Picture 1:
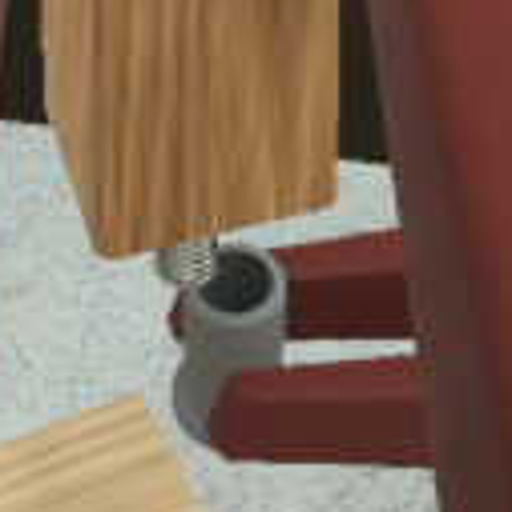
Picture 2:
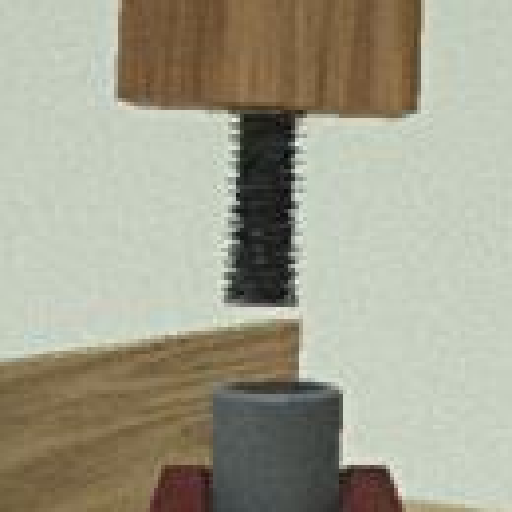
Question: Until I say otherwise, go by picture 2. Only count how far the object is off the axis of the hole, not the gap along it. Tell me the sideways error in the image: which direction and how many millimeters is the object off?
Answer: Left, 1.4 mm
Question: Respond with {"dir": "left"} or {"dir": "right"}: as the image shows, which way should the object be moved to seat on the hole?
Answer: {"dir": "right"}
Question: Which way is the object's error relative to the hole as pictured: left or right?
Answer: Left
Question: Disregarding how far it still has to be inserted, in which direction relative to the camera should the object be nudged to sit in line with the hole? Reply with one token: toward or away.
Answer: toward
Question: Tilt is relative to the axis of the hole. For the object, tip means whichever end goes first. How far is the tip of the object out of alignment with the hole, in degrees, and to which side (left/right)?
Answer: 2.4 degrees, left
